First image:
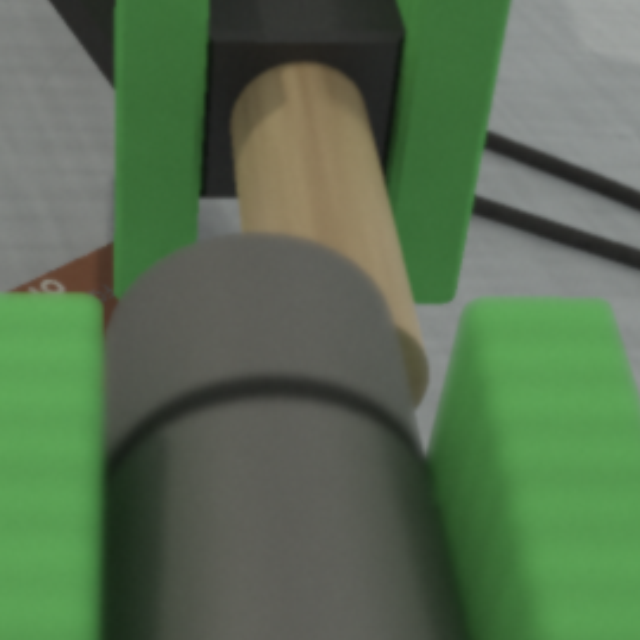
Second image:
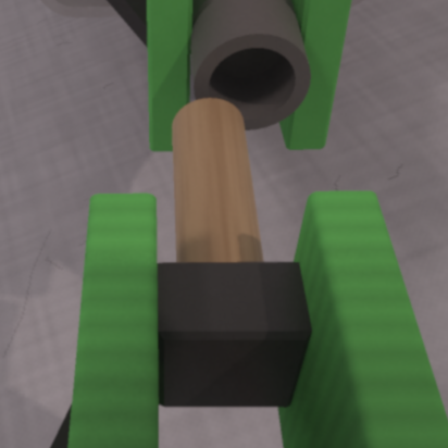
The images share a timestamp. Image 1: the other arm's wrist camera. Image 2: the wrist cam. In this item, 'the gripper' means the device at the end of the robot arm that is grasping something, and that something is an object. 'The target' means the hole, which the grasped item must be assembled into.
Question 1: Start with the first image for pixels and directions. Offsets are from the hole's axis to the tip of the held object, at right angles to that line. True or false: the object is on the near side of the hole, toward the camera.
False
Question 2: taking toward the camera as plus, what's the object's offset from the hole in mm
-4.8 mm
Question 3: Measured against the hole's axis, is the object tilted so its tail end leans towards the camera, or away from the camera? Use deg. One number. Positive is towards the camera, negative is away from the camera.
0
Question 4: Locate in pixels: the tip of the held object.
[342, 381]
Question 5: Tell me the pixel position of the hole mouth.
[249, 351]
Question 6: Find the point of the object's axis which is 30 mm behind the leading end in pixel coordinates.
[291, 84]
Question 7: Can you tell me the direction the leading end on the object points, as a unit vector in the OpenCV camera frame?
[-0.03, 0.63, -0.78]
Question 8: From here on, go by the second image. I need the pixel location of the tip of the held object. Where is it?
[207, 127]
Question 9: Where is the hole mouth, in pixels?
[251, 85]
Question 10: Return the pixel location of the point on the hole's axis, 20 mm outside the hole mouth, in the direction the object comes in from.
[272, 209]
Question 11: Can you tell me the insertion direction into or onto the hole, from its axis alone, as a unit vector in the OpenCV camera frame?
[0.03, -0.74, 0.67]
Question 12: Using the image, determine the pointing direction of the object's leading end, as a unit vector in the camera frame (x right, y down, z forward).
[0.03, -0.74, 0.67]
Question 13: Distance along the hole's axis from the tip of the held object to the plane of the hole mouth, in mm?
2.6 mm
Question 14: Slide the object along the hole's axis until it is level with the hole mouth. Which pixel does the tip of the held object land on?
[206, 113]
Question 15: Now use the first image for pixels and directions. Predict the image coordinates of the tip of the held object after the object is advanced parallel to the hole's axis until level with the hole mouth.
[348, 417]
